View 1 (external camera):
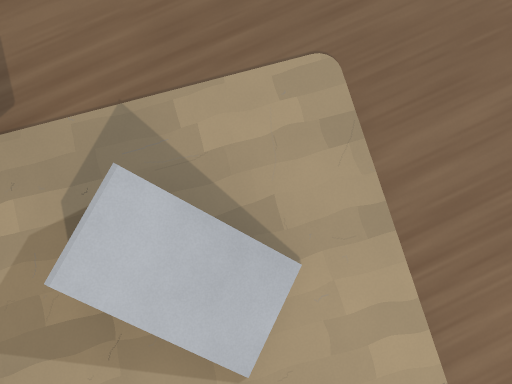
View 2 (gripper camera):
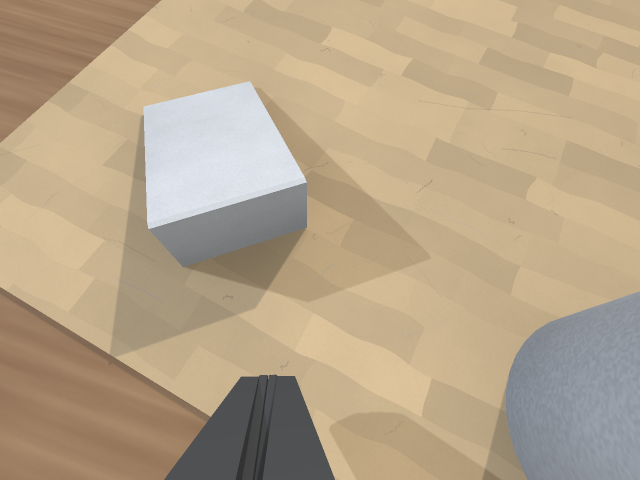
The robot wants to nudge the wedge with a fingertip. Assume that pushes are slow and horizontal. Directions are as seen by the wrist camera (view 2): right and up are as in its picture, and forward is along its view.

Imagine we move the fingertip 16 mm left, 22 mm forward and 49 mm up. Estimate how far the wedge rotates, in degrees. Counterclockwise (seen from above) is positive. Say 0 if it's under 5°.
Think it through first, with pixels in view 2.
The push goes from [269, 387] to [228, 207].
In view 2, it goes mostly up.
The center of mass is at [221, 170]. Projected to the push's height, it's at [216, 157].
The push's line passes through the center of mass.
Pushing up, through the center of mass, slides it with almost no turn.
Answer: 0
